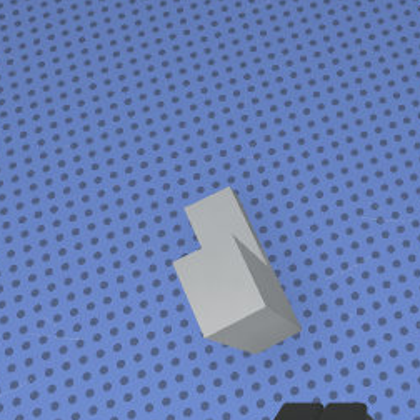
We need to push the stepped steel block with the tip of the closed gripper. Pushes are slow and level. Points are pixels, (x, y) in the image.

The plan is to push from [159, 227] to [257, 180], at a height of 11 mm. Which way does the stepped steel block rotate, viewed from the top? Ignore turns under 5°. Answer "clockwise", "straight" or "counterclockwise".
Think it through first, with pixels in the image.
In the image, it goes mostly right.
The center of mass is at [241, 285]. Projected to the push's height, it's at [252, 293].
The push's line passes above the center of mass.
Pushing right, above the center of mass, turns it clockwise.
Answer: clockwise
